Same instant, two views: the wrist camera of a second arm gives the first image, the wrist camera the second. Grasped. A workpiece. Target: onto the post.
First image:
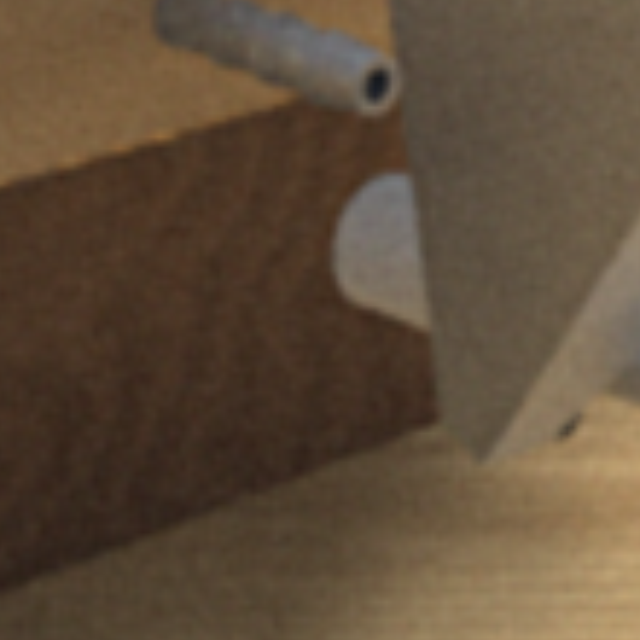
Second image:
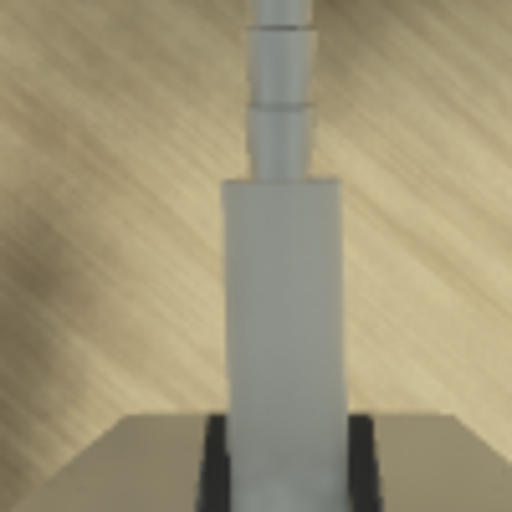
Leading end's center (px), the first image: (379, 238)
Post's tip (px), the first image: (377, 85)
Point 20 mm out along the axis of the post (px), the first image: (590, 164)
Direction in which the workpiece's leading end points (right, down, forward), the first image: [-0.65, -0.18, 0.74]
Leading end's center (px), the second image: (281, 177)
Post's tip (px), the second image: (279, 179)
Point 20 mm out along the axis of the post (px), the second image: (280, 458)
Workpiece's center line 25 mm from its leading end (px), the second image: (290, 496)
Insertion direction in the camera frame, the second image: [0.00, -0.99, -0.14]
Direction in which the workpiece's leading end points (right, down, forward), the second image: [-0.03, -0.99, -0.11]
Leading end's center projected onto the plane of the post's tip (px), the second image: (281, 169)
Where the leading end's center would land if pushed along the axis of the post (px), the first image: (373, 235)

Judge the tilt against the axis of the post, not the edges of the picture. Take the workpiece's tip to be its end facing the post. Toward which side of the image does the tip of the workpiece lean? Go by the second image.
Left

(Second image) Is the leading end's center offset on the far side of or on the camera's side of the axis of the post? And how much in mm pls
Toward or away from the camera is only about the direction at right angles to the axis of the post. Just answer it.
Far side, 11 mm

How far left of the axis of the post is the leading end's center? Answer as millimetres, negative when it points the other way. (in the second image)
0
